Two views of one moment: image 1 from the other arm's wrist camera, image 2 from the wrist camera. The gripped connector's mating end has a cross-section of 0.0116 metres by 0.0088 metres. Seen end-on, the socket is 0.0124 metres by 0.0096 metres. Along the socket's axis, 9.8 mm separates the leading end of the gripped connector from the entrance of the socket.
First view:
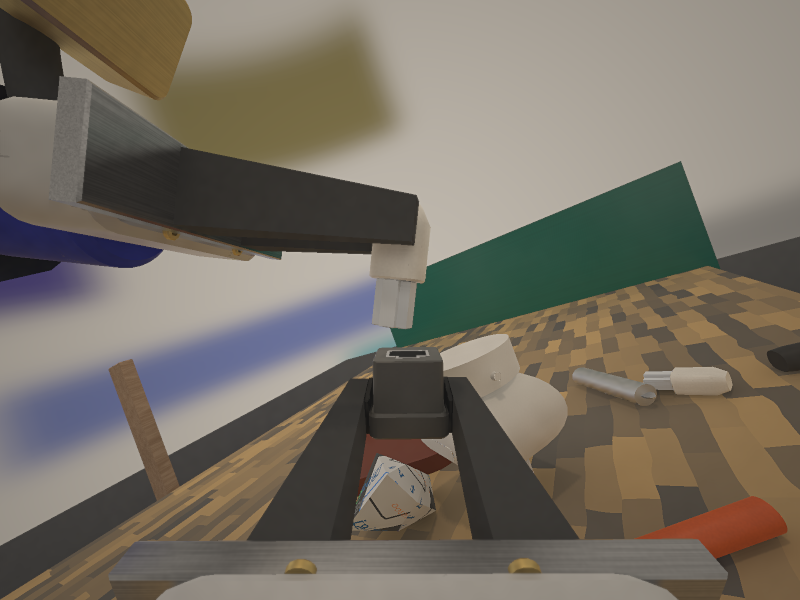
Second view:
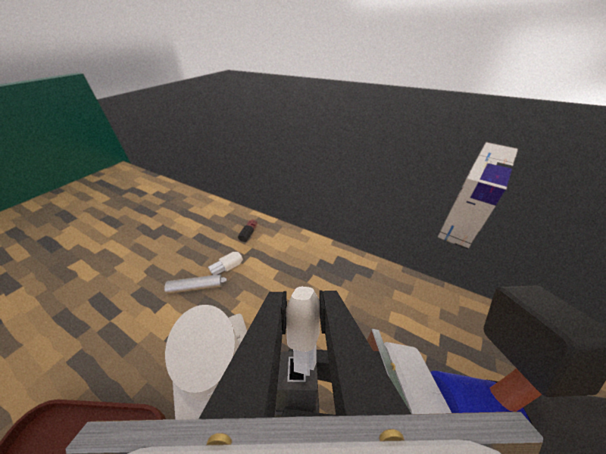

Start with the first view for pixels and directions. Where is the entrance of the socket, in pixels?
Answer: (407, 353)
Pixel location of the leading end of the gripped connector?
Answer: (392, 326)
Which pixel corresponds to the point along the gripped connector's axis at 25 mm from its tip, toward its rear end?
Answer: (400, 249)
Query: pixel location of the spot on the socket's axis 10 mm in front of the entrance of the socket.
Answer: (406, 324)
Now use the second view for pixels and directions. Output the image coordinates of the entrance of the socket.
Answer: (296, 368)
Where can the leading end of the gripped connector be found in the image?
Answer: (304, 364)
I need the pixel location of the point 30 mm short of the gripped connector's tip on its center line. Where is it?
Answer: (303, 310)
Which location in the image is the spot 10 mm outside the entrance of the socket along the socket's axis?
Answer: (297, 355)
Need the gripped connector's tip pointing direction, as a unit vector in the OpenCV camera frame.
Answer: [0.02, 0.97, 0.26]
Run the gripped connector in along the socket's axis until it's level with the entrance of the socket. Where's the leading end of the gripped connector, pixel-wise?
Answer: (303, 377)
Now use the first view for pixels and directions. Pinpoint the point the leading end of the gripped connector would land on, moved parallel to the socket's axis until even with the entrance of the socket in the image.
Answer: (392, 356)
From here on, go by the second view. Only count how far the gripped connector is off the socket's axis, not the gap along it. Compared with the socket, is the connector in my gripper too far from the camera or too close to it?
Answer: It's too close to the camera.
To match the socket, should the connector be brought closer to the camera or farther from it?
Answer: Farther
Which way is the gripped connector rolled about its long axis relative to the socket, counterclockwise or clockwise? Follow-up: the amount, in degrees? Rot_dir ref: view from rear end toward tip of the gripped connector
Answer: clockwise, 17.8 deg
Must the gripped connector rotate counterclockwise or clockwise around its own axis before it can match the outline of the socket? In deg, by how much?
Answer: counterclockwise, 17.8 deg
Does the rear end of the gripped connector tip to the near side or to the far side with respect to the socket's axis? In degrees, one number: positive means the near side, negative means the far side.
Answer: -7.2
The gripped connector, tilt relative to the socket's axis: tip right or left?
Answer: right
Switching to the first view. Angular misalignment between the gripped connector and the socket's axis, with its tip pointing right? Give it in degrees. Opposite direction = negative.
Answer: -7.4
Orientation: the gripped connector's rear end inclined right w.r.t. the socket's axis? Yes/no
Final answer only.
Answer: yes
